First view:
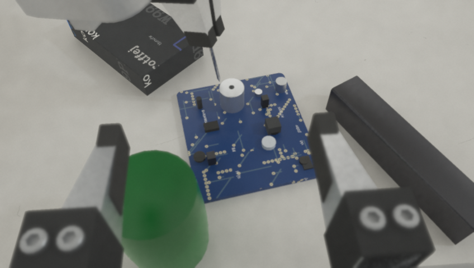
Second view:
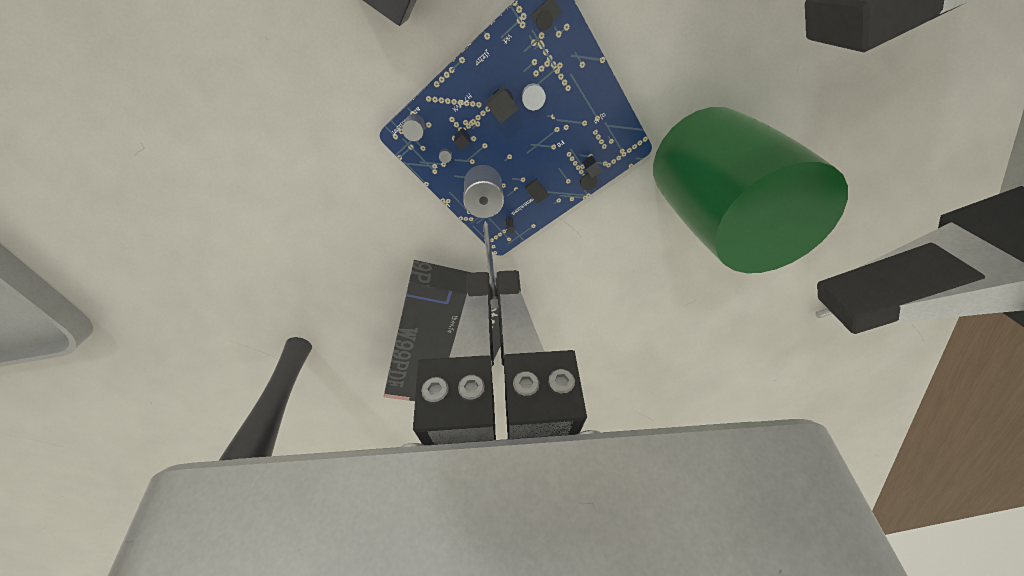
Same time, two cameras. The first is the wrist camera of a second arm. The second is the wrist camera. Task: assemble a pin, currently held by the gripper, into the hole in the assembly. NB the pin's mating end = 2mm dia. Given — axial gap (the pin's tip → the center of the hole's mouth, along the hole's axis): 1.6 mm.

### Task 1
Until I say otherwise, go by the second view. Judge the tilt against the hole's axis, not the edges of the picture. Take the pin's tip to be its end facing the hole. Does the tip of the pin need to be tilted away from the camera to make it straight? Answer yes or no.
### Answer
yes
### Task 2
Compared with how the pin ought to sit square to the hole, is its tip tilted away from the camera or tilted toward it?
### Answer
Toward it
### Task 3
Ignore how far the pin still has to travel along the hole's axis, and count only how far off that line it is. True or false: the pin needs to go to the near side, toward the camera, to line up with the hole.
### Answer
True
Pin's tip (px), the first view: [219, 81]
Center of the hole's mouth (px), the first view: [231, 87]
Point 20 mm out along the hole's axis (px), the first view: [230, 62]
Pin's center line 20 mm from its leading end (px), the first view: [213, 56]
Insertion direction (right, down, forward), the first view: [0.02, 0.57, 0.82]
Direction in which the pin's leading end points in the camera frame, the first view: [0.14, 0.57, 0.81]
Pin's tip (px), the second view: [485, 221]
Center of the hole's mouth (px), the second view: [483, 200]
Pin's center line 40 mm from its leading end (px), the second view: [494, 299]
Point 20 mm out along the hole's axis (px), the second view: [484, 229]
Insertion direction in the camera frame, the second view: [-0.08, -0.63, 0.77]
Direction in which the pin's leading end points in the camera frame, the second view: [-0.12, -0.71, 0.69]
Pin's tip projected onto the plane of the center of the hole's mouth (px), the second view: [485, 219]
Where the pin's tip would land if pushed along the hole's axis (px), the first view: [219, 83]
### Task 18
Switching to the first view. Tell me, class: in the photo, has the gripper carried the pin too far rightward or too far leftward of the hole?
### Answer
It has carried it too far leftward.
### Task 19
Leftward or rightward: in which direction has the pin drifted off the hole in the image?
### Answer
Leftward
